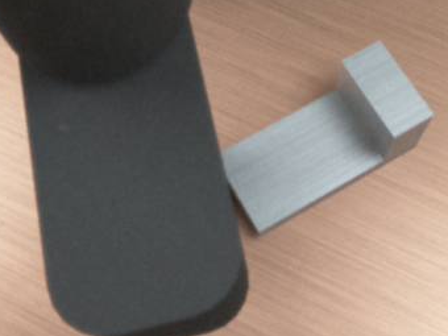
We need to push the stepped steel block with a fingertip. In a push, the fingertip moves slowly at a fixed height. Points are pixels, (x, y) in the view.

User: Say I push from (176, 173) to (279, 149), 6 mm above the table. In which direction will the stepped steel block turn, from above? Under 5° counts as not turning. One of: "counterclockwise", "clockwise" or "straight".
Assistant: straight
